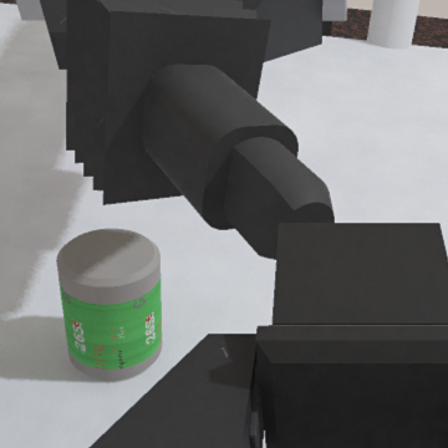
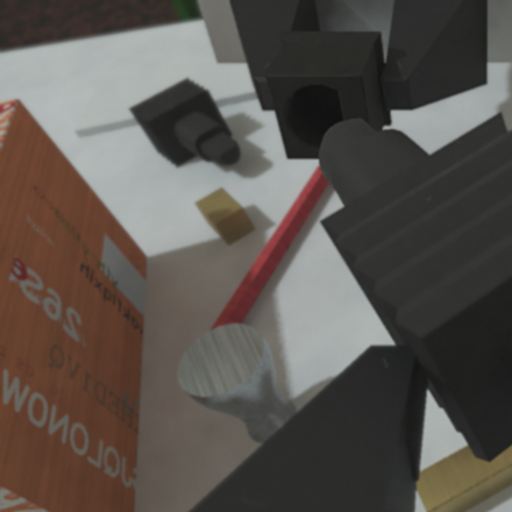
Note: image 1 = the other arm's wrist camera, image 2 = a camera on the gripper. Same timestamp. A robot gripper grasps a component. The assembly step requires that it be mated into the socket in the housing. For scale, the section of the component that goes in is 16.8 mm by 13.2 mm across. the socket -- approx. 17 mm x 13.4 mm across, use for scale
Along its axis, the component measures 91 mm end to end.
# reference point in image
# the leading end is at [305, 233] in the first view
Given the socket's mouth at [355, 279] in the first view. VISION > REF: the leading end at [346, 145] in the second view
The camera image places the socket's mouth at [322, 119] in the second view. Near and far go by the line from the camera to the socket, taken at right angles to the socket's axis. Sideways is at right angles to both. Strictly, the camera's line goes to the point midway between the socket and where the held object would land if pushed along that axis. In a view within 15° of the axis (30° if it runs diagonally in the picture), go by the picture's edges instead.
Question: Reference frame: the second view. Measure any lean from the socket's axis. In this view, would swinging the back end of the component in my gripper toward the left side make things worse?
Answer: No
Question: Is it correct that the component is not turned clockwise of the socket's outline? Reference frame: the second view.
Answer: Yes
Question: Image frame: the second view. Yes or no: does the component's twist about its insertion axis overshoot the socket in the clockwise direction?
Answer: No
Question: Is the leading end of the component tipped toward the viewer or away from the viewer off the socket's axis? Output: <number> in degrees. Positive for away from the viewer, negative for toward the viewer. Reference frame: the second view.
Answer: 18.0
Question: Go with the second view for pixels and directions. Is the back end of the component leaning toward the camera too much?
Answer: Yes
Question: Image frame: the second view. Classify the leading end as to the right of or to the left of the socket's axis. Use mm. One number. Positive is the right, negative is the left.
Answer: 7.1
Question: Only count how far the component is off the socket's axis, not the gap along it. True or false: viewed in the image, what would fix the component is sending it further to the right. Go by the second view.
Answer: False
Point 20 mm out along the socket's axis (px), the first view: [350, 199]
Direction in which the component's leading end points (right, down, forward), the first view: [0.55, 0.57, -0.61]
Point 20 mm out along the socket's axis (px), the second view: [302, 163]
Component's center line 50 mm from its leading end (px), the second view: [461, 262]
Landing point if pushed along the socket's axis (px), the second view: [354, 121]
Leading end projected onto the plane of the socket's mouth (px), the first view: [304, 281]
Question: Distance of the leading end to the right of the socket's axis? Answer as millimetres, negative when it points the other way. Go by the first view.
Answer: -7.7
